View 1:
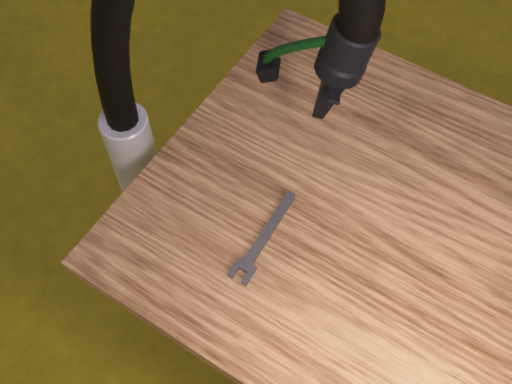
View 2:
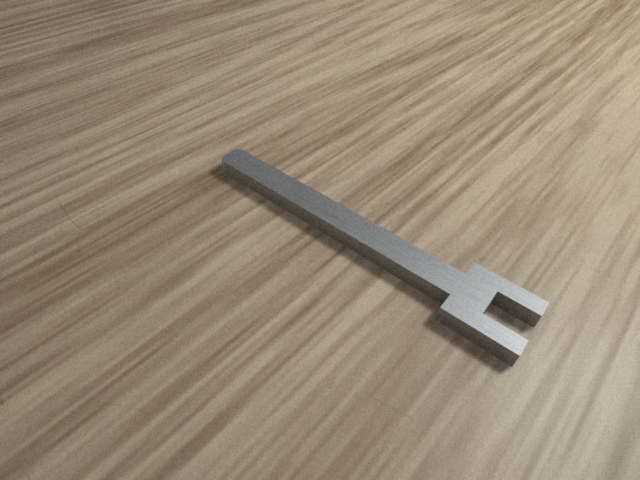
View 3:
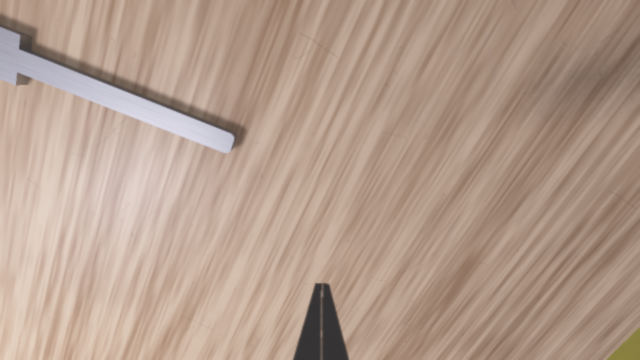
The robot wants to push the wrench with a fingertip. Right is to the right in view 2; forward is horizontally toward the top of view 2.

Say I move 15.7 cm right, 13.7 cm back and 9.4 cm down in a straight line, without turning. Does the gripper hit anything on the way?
No
